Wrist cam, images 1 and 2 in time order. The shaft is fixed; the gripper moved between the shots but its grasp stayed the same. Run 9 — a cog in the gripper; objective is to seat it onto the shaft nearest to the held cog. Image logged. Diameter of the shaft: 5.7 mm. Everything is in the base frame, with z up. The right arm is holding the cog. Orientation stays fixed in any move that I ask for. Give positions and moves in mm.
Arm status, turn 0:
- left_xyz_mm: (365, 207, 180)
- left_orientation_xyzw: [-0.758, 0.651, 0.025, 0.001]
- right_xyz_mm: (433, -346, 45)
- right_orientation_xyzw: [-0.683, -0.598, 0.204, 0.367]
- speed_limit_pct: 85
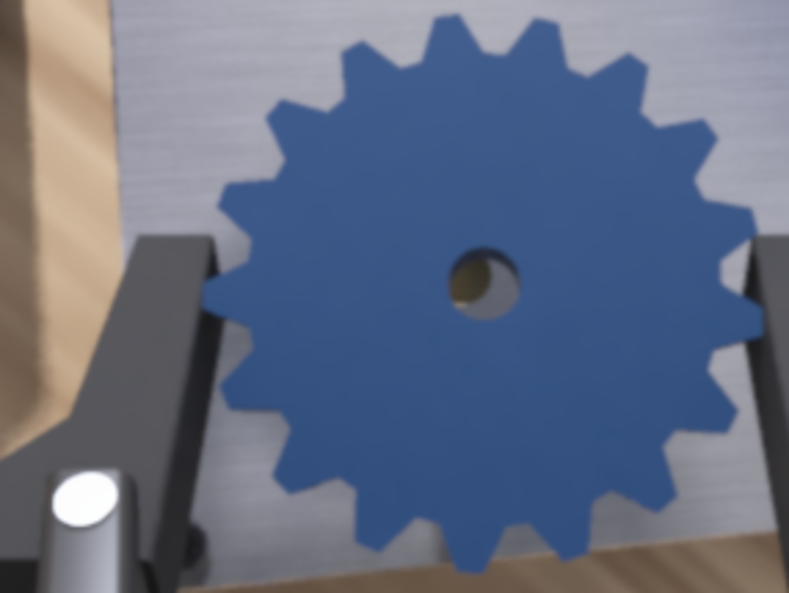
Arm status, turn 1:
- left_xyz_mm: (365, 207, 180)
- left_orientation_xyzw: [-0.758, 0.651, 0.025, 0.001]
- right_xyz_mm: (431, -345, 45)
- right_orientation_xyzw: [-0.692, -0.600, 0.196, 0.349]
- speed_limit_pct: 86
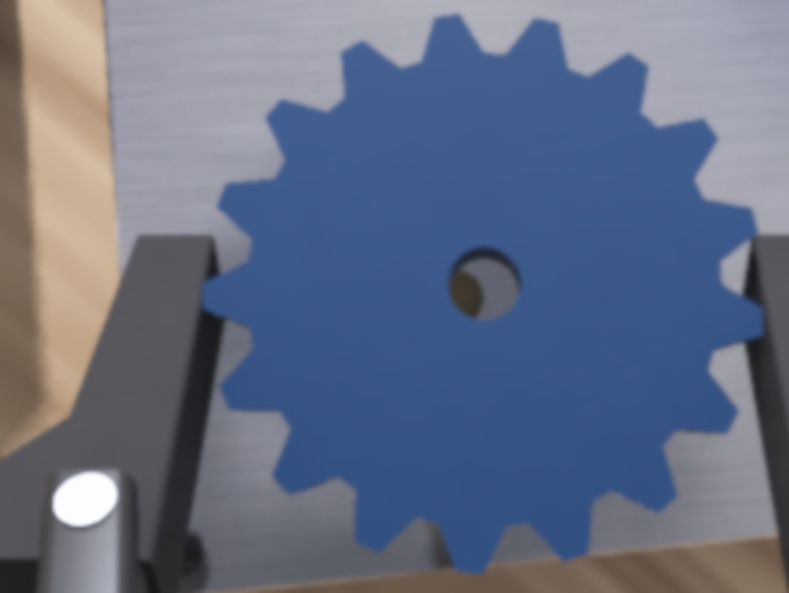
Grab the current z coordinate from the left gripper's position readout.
180 mm
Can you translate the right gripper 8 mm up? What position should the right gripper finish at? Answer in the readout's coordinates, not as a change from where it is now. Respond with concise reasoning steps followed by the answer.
Now at (431, -345, 45)
Move by (0, 0, 8)
x: 431 + 0 = 431
y: -345 + 0 = -345
z: 45 + 8 = 53
So: (431, -345, 53)
